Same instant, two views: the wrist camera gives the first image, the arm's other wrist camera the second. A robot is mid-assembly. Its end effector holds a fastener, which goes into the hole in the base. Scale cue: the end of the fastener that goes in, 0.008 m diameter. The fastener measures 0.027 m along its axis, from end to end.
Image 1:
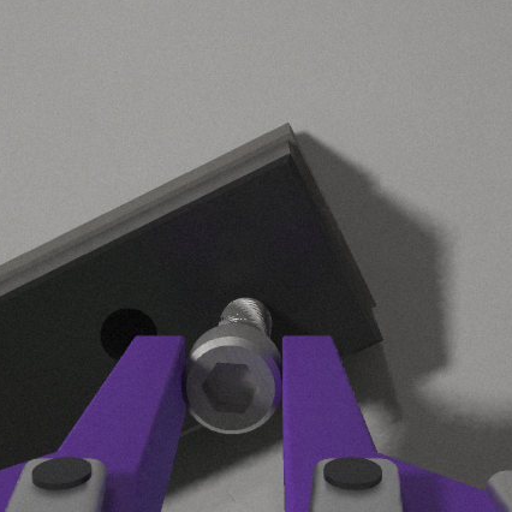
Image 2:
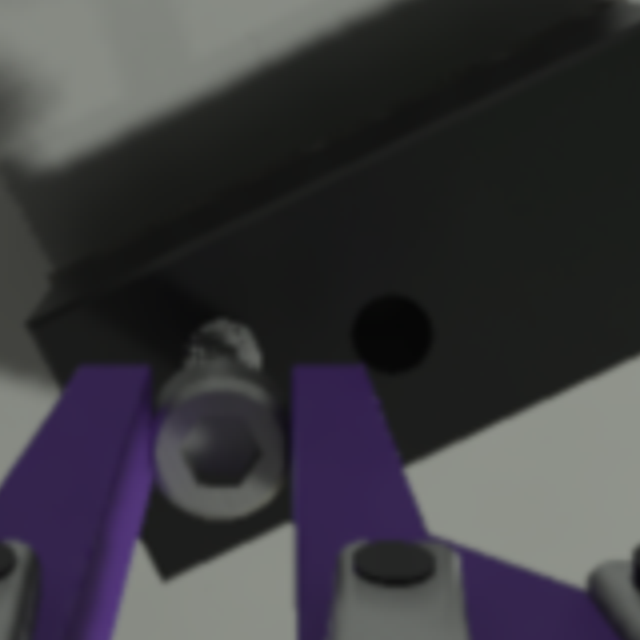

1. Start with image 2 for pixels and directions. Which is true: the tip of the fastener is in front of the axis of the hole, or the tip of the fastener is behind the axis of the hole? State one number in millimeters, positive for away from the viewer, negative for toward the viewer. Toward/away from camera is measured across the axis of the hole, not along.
1
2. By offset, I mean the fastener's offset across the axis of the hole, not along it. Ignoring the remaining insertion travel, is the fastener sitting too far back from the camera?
Yes.
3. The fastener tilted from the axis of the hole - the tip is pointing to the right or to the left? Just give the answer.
Left
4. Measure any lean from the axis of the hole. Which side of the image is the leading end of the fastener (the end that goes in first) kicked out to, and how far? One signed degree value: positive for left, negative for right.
2°
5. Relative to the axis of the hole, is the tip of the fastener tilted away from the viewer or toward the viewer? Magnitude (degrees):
0 degrees
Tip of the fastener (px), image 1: [246, 321]
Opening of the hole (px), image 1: [128, 335]
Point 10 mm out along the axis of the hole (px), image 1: [117, 358]
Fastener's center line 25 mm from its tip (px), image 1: [231, 382]
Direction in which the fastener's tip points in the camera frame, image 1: [0.04, -0.13, 0.99]
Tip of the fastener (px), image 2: [221, 357]
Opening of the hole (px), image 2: [392, 334]
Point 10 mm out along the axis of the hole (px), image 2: [401, 363]
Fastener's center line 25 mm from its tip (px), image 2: [220, 444]
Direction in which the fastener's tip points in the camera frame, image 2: [-0.04, -0.12, 0.99]
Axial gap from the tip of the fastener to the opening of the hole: 0 mm
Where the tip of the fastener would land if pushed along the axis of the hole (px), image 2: [221, 356]
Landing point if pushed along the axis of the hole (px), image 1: [246, 321]
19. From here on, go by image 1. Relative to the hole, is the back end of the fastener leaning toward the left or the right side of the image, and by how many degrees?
Toward the left side, 2 degrees
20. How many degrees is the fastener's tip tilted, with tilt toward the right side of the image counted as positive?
2°
